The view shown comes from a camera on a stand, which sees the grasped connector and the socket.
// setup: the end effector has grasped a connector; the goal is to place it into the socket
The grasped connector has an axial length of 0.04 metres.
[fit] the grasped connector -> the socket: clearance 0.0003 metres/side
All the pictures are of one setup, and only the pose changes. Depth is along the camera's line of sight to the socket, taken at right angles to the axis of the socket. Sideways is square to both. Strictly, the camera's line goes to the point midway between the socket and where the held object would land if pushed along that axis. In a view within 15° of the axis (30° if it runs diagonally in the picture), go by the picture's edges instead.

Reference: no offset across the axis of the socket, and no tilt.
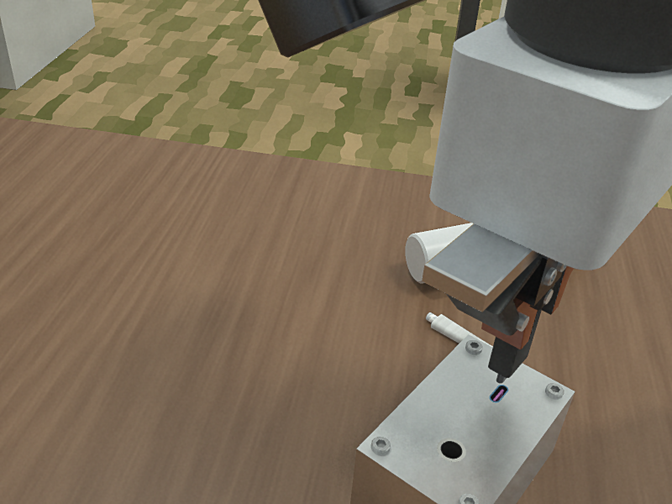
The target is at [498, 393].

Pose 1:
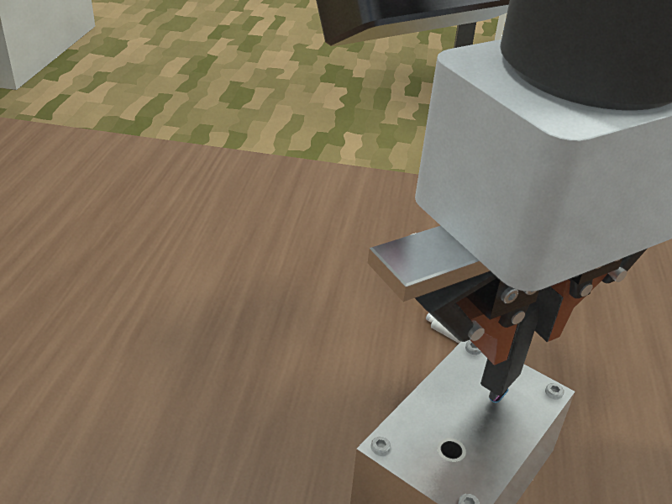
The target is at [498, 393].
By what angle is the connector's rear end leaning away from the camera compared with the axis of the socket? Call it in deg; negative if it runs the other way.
-1.0
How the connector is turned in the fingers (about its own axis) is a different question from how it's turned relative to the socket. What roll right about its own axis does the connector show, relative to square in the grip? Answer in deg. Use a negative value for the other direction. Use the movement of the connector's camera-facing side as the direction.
19.6
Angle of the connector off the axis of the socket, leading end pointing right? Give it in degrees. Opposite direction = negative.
-0.9
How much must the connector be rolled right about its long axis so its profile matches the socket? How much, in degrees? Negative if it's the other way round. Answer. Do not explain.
1.7
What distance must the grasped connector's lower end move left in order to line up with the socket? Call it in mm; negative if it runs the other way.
-1
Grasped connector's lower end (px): [496, 392]
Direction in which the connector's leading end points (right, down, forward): [-0.06, 0.78, 0.62]
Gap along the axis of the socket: 2 mm

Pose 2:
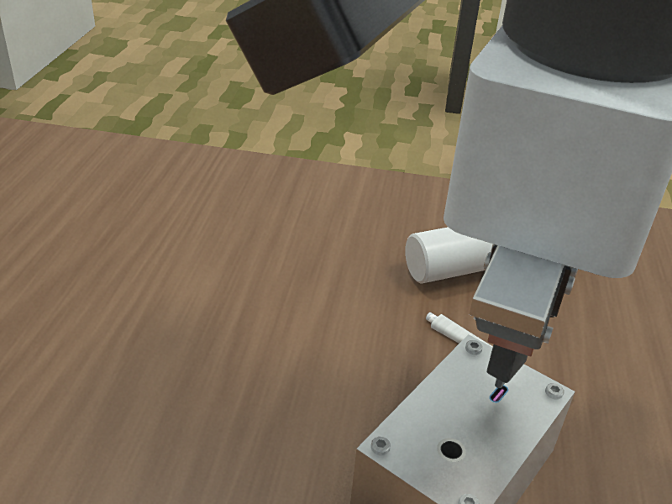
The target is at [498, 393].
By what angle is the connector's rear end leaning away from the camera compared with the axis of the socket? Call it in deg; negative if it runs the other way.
0.1
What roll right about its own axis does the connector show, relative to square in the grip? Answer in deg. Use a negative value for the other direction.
-14.2
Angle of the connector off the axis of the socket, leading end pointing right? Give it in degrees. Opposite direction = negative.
0.0
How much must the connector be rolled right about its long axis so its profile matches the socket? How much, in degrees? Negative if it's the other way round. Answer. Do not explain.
0.0
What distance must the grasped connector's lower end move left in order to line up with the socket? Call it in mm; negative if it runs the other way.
0
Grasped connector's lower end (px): [502, 381]
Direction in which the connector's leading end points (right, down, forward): [-0.06, 0.80, 0.60]
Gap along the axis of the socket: 6 mm

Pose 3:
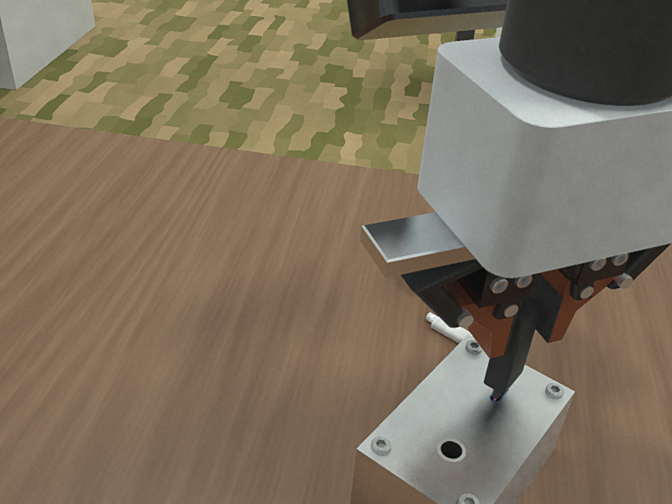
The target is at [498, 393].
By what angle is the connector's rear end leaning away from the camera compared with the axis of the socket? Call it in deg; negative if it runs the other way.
-0.2
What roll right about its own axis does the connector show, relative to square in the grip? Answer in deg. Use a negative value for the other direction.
29.9
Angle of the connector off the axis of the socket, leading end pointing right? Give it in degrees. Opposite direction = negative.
0.1
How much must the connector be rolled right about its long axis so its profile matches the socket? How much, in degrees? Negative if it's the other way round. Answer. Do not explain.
0.0
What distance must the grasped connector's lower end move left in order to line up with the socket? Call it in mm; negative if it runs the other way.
0
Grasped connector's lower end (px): [499, 391]
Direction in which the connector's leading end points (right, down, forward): [-0.05, 0.79, 0.61]
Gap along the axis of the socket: 1 mm

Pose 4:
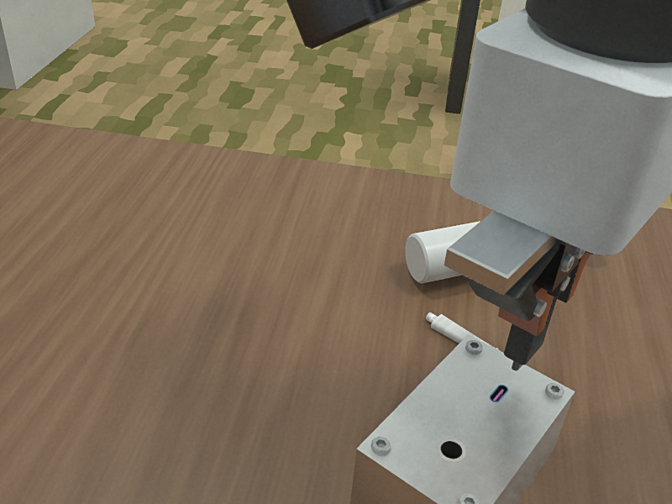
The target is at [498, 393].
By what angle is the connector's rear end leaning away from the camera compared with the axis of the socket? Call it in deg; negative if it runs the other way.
-0.2
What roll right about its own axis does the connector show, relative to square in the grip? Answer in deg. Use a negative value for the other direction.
0.0
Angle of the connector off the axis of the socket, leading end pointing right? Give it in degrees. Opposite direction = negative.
0.1
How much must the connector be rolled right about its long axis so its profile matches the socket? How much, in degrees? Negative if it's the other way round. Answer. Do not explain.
0.4
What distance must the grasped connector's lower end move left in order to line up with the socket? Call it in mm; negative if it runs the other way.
4
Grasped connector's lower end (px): [518, 364]
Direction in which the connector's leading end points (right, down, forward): [-0.05, 0.79, 0.61]
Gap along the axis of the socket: 9 mm

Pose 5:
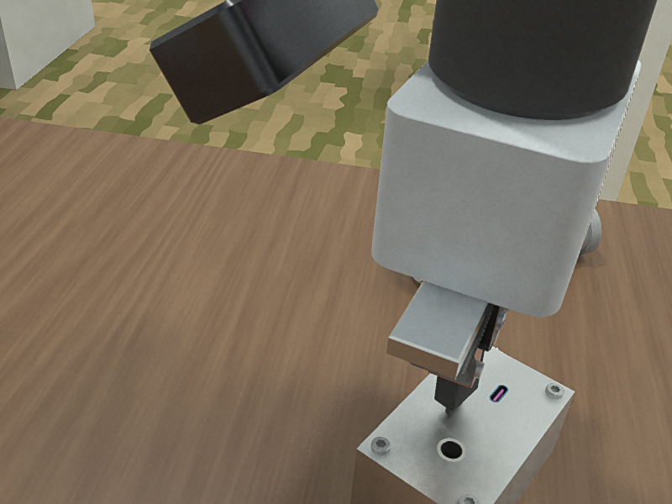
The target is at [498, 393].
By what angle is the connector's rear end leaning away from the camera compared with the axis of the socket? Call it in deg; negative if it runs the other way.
-3.0
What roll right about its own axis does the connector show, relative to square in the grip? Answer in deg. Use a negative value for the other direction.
-18.9
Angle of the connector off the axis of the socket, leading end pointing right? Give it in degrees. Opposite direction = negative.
2.3
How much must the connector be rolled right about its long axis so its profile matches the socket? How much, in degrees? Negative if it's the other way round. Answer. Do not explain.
5.7
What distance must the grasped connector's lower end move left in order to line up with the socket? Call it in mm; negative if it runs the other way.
-14
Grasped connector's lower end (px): [453, 406]
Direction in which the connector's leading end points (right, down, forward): [0.00, 0.77, 0.63]
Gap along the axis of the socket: 0 mm

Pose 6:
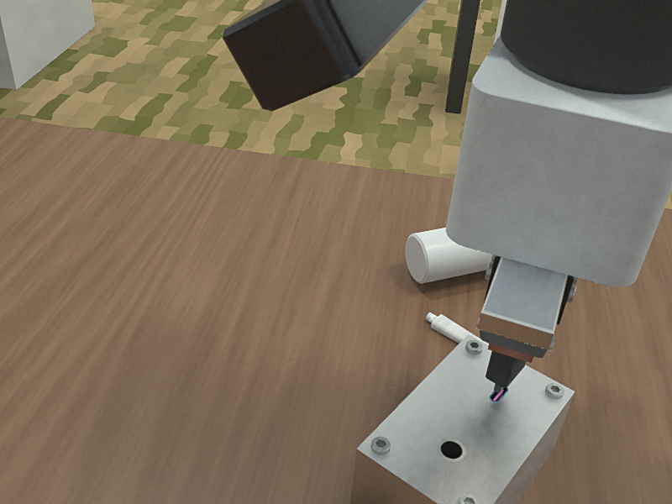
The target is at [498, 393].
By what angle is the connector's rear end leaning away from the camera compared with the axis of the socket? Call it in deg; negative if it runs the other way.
-0.3
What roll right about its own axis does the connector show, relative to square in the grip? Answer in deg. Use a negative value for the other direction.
-16.8
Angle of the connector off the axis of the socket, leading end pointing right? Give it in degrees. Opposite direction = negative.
0.0
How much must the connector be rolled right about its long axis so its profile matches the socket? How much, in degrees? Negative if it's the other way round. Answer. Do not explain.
0.0
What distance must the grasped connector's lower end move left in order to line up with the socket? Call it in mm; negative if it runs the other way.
0
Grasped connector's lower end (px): [501, 385]
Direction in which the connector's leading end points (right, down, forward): [-0.05, 0.79, 0.61]
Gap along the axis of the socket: 4 mm

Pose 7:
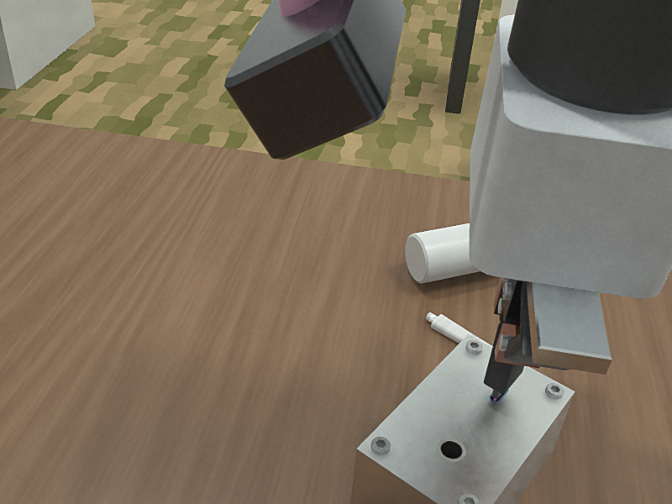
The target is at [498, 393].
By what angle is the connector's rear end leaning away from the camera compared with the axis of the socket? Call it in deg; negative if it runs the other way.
-0.1
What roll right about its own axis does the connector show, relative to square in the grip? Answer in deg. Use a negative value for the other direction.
-30.1
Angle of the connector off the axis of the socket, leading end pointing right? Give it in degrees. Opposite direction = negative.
-0.1
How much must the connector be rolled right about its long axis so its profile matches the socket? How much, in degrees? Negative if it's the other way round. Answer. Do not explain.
0.0
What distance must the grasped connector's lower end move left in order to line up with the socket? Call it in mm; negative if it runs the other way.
0
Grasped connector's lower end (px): [499, 391]
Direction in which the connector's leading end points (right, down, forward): [-0.06, 0.79, 0.61]
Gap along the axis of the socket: 1 mm
